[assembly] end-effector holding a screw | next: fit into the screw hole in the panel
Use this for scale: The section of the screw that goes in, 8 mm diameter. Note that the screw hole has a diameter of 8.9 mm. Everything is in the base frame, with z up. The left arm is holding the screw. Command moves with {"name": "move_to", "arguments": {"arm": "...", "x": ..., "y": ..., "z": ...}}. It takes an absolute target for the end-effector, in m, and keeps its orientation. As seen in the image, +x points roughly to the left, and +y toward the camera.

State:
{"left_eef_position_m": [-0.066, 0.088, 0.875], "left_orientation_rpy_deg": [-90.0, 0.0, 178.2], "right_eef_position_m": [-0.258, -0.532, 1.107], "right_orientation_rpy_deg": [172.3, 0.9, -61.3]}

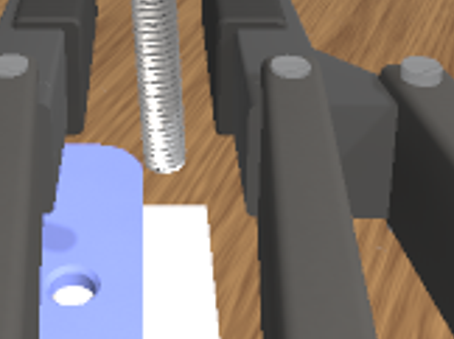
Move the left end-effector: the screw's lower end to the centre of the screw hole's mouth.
{"name": "move_to", "arguments": {"arm": "left", "x": -0.048, "y": 0.089, "z": 0.848}}
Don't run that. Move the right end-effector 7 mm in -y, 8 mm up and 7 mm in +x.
{"name": "move_to", "arguments": {"arm": "right", "x": -0.251, "y": -0.539, "z": 1.115}}
